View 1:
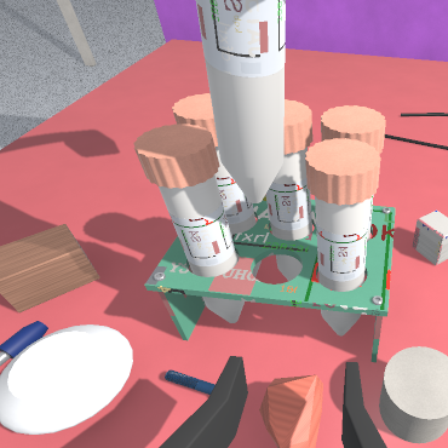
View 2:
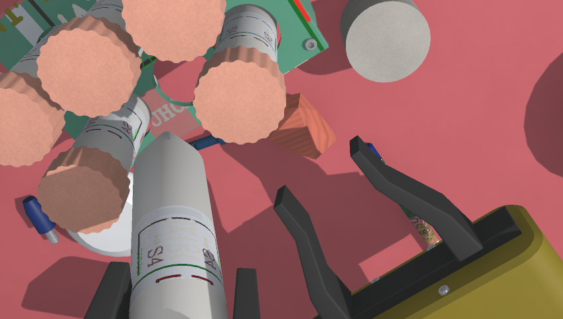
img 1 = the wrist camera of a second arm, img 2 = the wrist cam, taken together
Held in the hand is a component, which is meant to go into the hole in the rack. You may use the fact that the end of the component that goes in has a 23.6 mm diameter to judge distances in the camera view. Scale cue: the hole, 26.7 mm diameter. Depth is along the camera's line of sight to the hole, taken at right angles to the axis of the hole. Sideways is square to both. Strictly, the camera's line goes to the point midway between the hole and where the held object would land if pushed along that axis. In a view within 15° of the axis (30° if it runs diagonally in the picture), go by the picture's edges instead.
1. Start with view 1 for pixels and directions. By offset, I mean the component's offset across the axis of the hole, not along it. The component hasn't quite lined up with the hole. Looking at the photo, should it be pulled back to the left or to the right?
It should be pulled back to the right.

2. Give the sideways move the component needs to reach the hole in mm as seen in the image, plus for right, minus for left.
+4.5 mm

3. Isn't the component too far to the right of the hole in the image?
No

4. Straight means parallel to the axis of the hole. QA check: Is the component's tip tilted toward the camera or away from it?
The tip is tilted 10° away from the camera.

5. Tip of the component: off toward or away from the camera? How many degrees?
Away, 10°

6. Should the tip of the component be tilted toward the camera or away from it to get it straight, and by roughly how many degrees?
Toward the camera, 10°

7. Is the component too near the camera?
Yes

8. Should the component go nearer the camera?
No

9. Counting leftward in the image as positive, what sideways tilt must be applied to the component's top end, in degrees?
5°

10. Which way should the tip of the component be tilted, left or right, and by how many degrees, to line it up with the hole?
Right, 5 degrees
